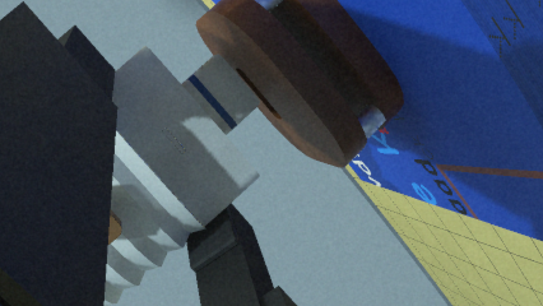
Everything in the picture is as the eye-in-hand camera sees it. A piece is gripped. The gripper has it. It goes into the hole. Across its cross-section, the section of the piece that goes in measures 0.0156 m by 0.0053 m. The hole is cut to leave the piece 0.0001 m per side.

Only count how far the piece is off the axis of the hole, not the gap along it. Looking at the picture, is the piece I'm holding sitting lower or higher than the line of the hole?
higher
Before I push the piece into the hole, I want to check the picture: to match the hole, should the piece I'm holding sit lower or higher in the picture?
lower
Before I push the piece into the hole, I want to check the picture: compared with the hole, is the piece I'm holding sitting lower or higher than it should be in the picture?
higher
